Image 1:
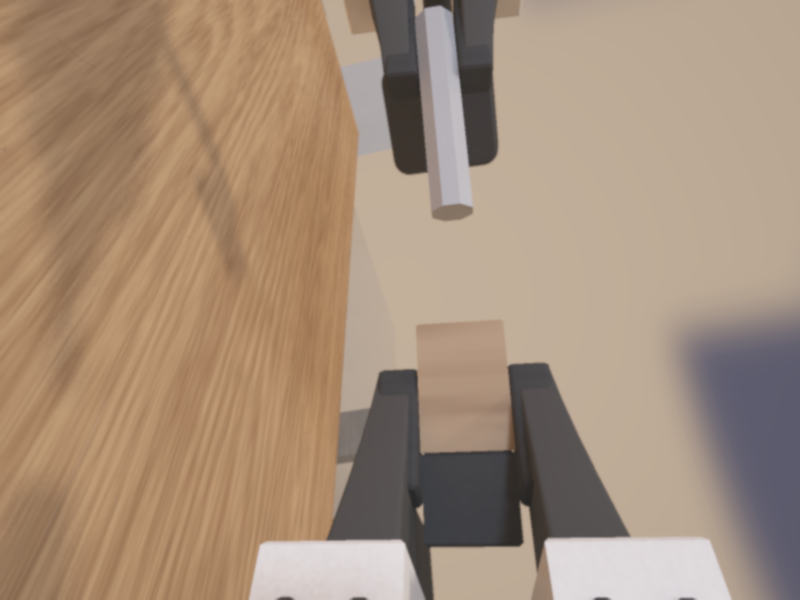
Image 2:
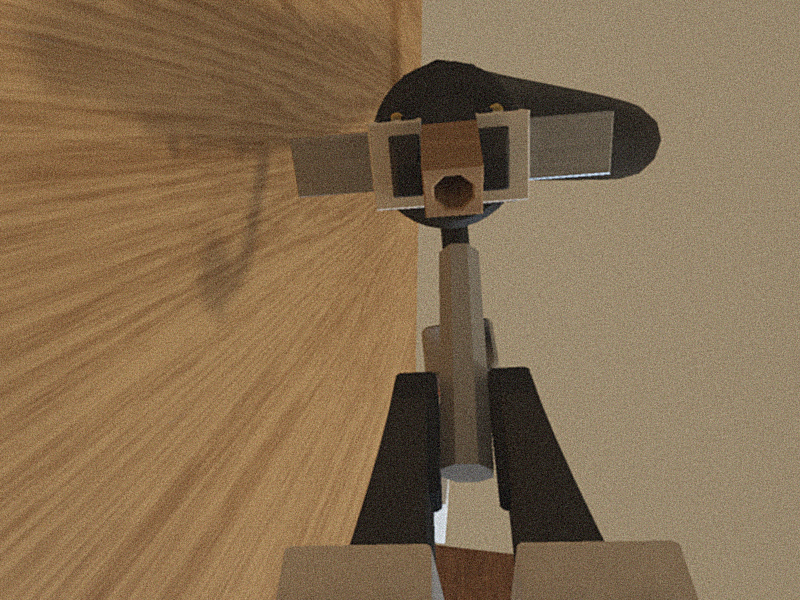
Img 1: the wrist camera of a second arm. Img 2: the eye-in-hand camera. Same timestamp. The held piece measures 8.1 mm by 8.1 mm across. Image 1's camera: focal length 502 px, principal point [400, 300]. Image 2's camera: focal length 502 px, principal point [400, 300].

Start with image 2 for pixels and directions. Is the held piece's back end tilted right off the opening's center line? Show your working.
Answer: Tip at [458, 257]
30 mm back along its center line: [463, 385]
If it were straight, that would be at [468, 378]
The difference has a component of 5.4 px left
At about 5.9 px/mm, that's 5.4 / 5.9 = 0.9 mm
Its back end leans asin(0.9 / 30) = 2° that way, so its tip points right
So: No
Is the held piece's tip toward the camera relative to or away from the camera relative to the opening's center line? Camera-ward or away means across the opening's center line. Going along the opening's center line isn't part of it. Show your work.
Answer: Image 2: tip at [458, 257], opening at [453, 193]
Image 1: tip at [452, 212], opening at [459, 331]
Let g be the gap along the axis, d the offset away from image 2's camera, and s the offset to the right in image 2
s ≈ 0.1 mm
In image 2 it looks 13.2 mm out along the axis: 0.59 g + 0.81 d = 13.2
In image 1 it looks 23.6 mm out along the axis: 0.97 g + 0.23 d - 0.01 s = 23.6
Solving: g = 24.7 mm, d = -1.7 mm
So: Toward
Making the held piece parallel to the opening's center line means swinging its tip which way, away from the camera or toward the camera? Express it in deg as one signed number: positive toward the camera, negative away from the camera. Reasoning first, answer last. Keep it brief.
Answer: Tip at [458, 257]
30 mm back along its center line: [463, 385]
If it were straight, that would be at [468, 378]
The difference has a component of 6.7 px away from the camera
At about 3.21 px/mm, that's 6.7 / 3.21 = 2.1 mm
Its back end leans asin(2.1 / 30) = 4° that way, so its tip points toward the camera
So: -4
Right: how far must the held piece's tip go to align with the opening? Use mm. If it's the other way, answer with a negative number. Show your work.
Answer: Tip at [458, 257], opening at [453, 193]
Gap along the axis ≈ 24.7 mm
Pushed straight in, it lands at [453, 187]
Its miss has a component of 0.6 px right
Scale that way ≈ 4.15 px/mm
Offset = 0.6 / 4.15 = 0.1 mm
So: -0.1
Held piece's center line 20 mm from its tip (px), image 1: [443, 123]
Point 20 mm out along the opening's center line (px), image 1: [452, 230]
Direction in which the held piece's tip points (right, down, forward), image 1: [0.07, 0.97, -0.23]
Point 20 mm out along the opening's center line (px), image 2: [457, 248]
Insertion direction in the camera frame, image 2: [0.02, -0.74, 0.67]
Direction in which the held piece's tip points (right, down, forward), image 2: [0.04, -0.79, 0.61]
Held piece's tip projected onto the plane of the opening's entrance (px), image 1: [460, 333]
